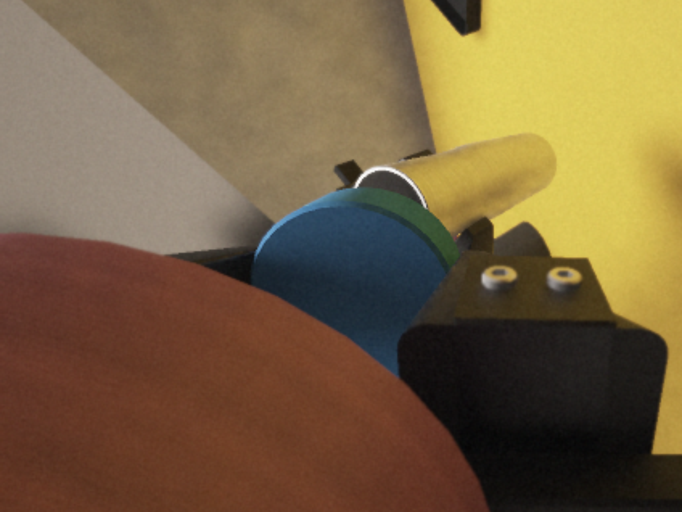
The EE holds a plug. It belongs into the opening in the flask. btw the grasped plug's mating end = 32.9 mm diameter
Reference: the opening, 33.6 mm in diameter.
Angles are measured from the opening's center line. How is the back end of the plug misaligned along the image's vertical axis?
Tilted down
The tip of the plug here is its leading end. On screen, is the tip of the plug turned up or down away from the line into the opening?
up
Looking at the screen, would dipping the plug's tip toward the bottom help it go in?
Yes
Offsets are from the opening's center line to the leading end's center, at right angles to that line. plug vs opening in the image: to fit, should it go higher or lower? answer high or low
high
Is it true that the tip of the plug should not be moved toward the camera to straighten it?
No
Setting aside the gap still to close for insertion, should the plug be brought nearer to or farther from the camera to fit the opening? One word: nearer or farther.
farther
